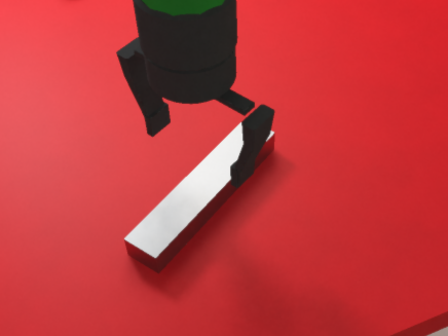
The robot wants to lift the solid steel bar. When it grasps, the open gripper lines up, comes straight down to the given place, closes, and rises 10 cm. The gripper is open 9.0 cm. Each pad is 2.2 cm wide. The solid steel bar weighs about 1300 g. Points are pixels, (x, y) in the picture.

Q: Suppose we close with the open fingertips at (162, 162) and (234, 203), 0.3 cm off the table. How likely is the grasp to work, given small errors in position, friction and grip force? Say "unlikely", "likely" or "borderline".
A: likely
